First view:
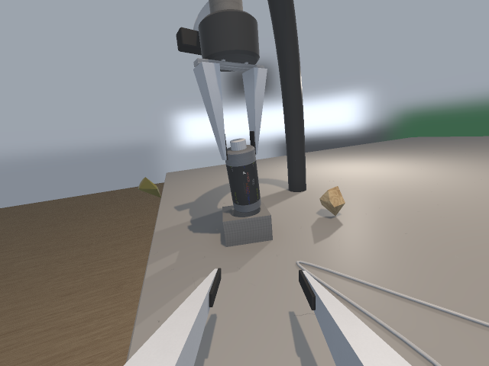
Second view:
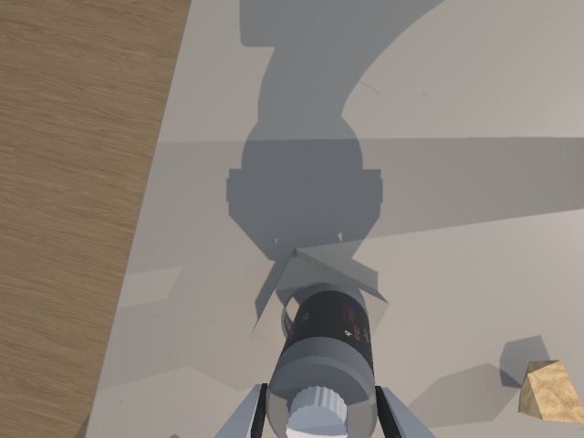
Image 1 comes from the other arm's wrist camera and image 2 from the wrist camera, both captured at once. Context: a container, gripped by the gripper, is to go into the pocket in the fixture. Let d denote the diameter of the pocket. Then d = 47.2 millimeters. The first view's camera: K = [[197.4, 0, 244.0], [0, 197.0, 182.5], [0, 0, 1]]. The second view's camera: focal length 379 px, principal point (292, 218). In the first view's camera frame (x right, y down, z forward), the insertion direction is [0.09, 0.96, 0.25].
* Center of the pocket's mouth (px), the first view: (245, 210)
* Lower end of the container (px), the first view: (247, 205)
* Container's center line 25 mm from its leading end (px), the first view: (245, 192)
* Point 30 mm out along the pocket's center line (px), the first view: (243, 192)
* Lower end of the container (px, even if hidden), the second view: (332, 317)
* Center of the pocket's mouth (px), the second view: (319, 321)
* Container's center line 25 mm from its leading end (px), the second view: (330, 334)
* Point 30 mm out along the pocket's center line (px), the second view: (321, 336)
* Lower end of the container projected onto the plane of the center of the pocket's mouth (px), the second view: (332, 315)
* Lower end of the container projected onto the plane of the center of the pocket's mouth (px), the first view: (247, 208)
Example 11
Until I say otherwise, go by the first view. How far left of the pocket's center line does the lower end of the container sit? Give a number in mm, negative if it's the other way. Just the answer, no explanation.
-4.7
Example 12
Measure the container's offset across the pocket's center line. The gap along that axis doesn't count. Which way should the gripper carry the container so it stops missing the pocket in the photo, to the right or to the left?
It should carry it to the left.
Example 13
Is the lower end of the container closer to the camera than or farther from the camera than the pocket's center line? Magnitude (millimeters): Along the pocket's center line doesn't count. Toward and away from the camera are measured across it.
7.7 mm farther
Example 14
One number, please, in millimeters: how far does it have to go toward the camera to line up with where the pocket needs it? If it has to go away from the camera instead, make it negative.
+7.7 mm
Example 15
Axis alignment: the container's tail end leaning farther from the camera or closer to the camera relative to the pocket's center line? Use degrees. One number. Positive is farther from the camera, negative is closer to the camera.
-9.5
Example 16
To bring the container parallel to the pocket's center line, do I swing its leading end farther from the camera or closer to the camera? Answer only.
Closer
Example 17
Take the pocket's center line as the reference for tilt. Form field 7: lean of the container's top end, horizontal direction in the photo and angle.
Left, 2.6°
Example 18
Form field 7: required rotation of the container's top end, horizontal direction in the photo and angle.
Right, 2.6°
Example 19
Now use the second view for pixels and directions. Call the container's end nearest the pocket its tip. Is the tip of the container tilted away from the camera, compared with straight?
No
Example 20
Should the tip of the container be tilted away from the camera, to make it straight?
Yes
